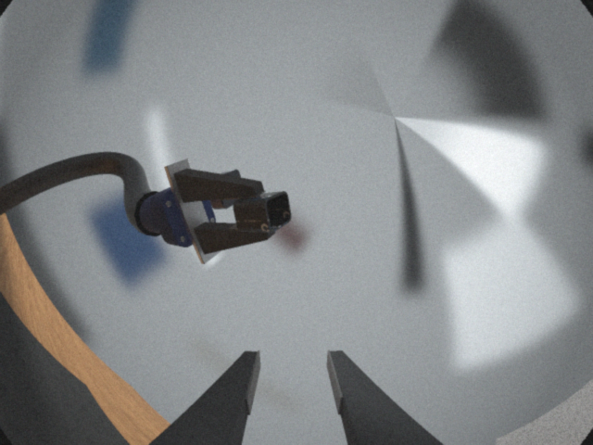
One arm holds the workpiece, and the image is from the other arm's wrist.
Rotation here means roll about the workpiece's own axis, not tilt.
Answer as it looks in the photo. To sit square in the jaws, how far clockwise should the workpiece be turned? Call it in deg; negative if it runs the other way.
-8
